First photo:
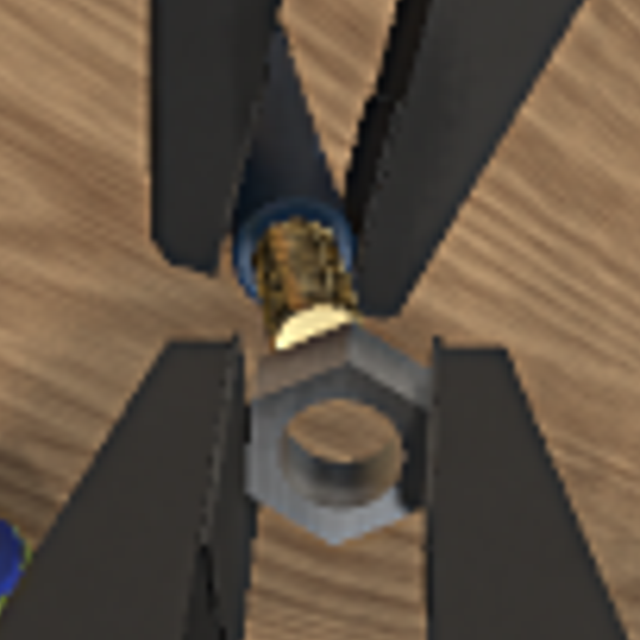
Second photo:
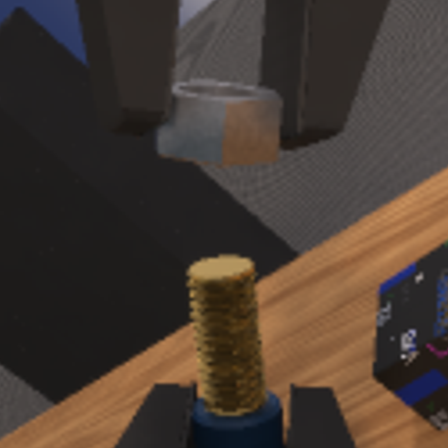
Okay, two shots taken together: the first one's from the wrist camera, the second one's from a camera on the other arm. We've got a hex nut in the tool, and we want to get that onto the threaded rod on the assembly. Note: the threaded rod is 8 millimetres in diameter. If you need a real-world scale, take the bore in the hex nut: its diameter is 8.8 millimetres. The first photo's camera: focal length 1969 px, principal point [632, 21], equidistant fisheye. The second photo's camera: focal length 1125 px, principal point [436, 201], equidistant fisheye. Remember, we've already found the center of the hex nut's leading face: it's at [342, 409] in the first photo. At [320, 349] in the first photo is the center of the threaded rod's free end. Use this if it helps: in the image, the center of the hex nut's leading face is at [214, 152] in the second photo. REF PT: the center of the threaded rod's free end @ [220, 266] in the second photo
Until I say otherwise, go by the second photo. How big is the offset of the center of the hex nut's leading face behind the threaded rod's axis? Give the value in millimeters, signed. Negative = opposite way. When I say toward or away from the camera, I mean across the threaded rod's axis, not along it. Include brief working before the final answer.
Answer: The second photo: leading end at [214, 152], threaded rod at [220, 266]
The first photo: leading end at [342, 409], threaded rod at [320, 349]
Let g be the gap along the axis, d the offset away from the second photo's camera, and s the offset to the right in the second photo
s ≈ 0.5 mm
In the second photo it looks 12.4 mm out along the axis: 0.95 g + 0.31 d = 12.4
In the first photo it looks 4.6 mm out along the axis: 0.47 g + 0.82 d - 0.34 s = 4.6
Solving: g = 13.7 mm, d = -2.0 mm
=> -2.0
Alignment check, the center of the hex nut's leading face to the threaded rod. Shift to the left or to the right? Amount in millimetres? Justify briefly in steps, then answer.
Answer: Leading end at [214, 152], threaded rod at [220, 266]
Gap along the axis ≈ 13.7 mm
Pushed straight on, it lands at [225, 272]
Its miss has a component of 4.2 px to the right
Scale that way ≈ 8.82 px/mm
Offset = 4.2 / 8.82 = 0.5 mm
=> Left, 0.5 mm
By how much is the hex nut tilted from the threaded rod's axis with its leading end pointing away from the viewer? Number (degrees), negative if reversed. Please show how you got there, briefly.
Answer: If it were straight, the hex nut would be seen about 78° from end-on
It's seen about 79° from end-on
Its rear end leans 79 - 78 = 1° away from the viewer, so its leading end points toward the viewer
=> -1
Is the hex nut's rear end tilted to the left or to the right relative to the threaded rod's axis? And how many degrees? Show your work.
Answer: Leading end at [214, 152]
10 mm back along its center line: [221, 61]
If it were straight, that would be at [206, 61]
The difference has a component of 14.9 px to the right
At about 9.31 px/mm, that's 14.9 / 9.31 = 1.6 mm
Its rear end leans asin(1.6 / 10) = 9° that way, so its leading end points to the left
=> Right, 9 degrees
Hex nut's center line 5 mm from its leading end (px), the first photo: [341, 443]
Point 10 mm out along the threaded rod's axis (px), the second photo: [212, 181]
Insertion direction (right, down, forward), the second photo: [0.04, 0.96, 0.27]
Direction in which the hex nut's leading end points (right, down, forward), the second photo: [-0.12, 0.97, 0.22]
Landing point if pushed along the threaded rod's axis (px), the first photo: [318, 325]
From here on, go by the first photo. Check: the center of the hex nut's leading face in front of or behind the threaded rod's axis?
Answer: In front
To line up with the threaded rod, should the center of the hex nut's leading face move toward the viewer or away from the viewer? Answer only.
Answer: Away
